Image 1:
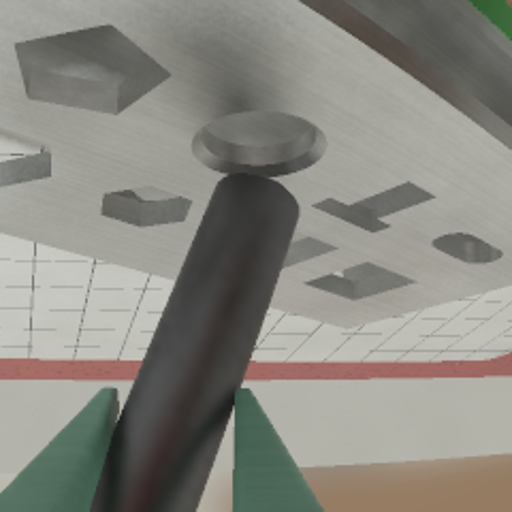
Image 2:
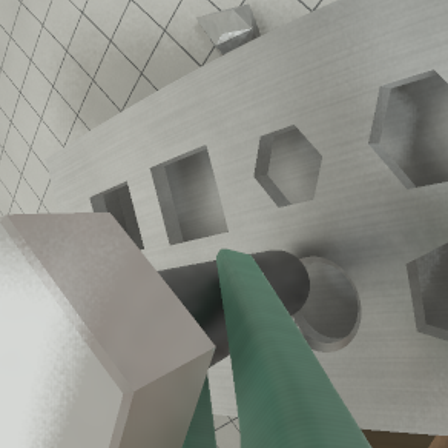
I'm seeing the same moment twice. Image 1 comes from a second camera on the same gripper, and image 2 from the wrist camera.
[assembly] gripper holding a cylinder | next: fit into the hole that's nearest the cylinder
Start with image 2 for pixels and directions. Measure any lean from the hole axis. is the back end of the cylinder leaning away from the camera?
no
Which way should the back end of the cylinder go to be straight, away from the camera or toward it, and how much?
Away from the camera, 21 degrees.
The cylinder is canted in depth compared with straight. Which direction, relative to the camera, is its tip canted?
Away from the camera
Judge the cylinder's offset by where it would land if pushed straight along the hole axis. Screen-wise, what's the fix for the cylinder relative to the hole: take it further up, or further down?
Take it further down on the screen.
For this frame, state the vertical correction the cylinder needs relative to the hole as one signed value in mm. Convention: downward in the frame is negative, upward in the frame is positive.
-8.1 mm
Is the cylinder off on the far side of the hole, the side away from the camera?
Yes
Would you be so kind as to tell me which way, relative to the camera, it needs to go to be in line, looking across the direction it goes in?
Toward the camera
